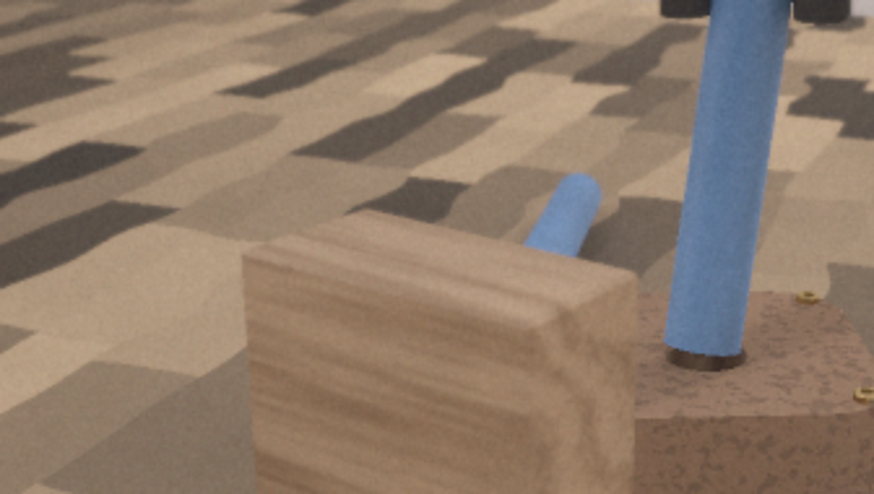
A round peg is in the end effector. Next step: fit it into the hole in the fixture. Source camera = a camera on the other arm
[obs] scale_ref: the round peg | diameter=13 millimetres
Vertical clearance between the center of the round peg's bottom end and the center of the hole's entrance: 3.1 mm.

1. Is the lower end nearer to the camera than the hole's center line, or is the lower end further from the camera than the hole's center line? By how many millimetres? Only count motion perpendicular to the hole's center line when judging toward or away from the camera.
nearer, 3.6 mm
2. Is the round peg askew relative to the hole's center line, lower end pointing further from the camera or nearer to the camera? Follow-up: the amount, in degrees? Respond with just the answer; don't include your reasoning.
nearer, 11 degrees
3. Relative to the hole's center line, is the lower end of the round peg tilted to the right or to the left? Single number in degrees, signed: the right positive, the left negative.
-6
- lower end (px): [701, 346]
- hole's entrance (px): [705, 355]
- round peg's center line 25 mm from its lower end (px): [723, 199]
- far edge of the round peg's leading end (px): [701, 338]
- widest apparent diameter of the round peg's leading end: 77 px
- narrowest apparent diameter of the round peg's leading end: 15 px
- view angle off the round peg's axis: 79 degrees
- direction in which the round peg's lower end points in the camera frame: [-0.14, 0.98, 0.16]
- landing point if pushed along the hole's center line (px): [701, 363]
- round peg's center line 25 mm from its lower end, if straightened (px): [707, 203]
